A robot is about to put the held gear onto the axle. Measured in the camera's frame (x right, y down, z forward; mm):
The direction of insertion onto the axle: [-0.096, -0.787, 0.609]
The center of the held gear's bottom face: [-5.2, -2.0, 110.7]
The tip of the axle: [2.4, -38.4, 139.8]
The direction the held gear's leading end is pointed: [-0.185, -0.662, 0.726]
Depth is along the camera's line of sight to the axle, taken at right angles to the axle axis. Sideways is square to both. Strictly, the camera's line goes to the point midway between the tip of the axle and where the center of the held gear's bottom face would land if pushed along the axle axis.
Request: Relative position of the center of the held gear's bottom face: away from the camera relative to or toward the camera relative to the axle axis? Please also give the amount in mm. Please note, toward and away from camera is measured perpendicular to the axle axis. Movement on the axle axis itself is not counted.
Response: Toward, 1.8 mm
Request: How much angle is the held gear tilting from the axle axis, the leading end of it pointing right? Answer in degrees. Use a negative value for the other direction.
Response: -6
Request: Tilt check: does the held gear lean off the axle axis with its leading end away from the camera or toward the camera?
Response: Away
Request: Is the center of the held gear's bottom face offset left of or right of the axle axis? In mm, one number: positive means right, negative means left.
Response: -11.9
